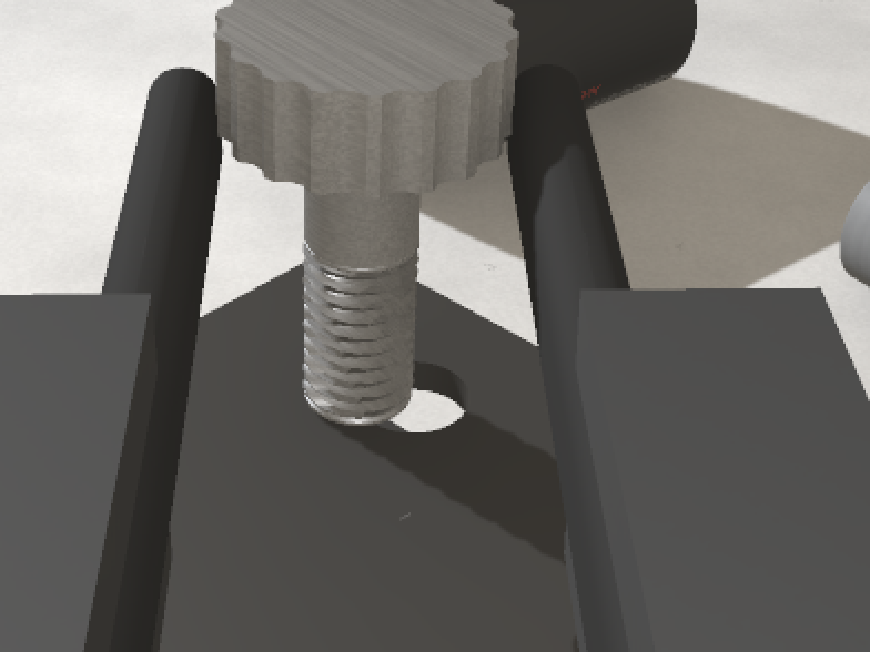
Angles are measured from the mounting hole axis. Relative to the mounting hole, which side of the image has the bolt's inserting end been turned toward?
Left
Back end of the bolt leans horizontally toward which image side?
Right
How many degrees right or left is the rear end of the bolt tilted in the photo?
2° right.
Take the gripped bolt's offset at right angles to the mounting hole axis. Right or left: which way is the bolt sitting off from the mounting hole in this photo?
left
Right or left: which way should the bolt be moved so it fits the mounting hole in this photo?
right
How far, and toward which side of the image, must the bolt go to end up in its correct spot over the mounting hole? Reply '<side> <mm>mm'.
right 6mm
